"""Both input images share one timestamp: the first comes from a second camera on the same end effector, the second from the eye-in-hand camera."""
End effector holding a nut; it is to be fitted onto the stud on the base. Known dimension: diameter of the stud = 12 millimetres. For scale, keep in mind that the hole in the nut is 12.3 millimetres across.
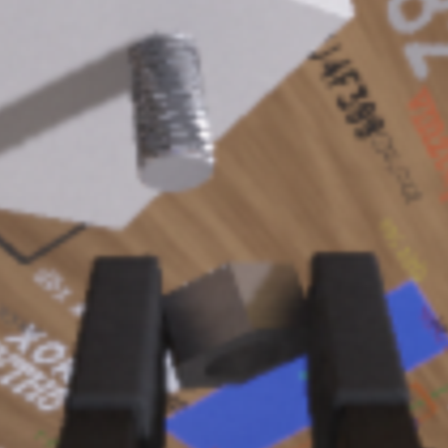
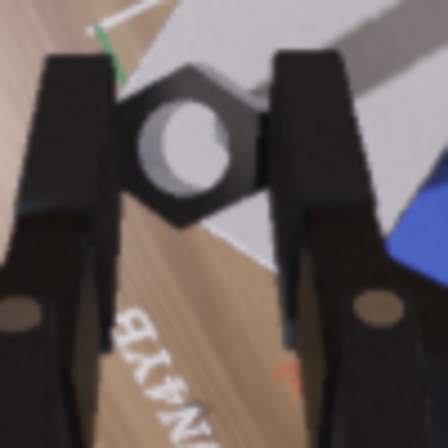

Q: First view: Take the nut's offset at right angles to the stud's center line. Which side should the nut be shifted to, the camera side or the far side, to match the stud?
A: The far side, 1 mm.

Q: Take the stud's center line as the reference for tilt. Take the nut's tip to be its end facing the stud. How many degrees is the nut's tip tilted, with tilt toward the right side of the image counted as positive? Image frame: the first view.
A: -10°

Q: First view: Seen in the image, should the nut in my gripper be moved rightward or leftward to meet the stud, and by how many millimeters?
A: Leftward, 5 mm

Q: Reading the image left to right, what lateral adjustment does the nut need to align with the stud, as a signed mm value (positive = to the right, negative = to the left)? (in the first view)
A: -5 mm
